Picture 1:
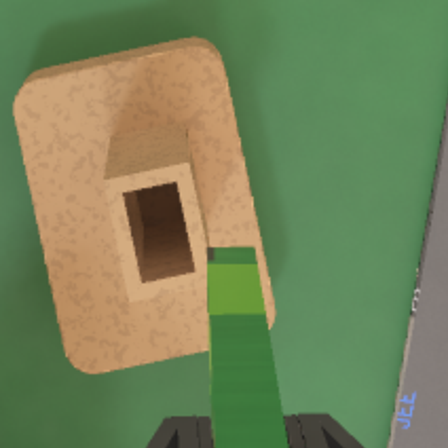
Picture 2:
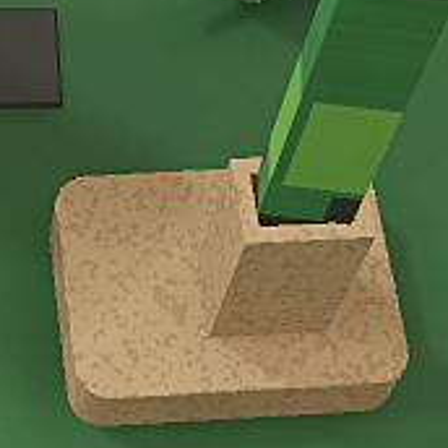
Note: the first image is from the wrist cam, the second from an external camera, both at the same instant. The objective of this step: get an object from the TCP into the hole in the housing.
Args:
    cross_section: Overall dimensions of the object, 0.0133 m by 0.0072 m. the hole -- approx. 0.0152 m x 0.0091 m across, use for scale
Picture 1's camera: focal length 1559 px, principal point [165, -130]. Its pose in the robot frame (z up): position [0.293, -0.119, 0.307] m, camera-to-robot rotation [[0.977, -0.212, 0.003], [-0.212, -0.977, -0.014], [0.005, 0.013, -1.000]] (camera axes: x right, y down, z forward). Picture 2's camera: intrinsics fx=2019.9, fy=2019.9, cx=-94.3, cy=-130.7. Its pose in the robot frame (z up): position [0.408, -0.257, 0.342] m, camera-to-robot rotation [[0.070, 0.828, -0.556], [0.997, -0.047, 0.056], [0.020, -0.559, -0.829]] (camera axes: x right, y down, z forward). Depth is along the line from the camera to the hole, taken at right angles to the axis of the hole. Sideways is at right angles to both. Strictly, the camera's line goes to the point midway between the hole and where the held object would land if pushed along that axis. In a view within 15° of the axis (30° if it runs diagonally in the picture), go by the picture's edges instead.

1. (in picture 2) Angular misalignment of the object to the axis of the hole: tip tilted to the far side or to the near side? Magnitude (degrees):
near side, 1 deg
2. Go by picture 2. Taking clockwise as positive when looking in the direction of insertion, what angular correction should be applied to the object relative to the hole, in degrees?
-11°
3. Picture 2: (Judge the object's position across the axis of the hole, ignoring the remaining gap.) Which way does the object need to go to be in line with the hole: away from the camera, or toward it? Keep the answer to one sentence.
It needs to go away from the camera.
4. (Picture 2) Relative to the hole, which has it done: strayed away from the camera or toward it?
toward
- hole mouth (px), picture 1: [159, 232]
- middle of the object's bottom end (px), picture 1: [231, 291]
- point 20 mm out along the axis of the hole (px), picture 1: [159, 265]
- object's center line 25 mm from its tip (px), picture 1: [236, 344]
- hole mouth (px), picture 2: [302, 197]
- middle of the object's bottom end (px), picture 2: [304, 196]
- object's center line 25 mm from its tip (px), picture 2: [338, 113]
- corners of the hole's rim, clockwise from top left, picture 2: [249, 173], [345, 168], [356, 221], [259, 226]
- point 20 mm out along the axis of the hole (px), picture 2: [327, 139]
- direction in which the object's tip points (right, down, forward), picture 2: [-0.02, 0.58, 0.82]
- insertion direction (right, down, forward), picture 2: [-0.02, 0.56, 0.83]
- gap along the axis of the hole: 22 mm
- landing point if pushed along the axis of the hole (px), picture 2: [278, 258]
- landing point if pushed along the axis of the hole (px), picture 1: [224, 252]
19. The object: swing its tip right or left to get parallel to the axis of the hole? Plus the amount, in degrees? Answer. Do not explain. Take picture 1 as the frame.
left, 1 deg
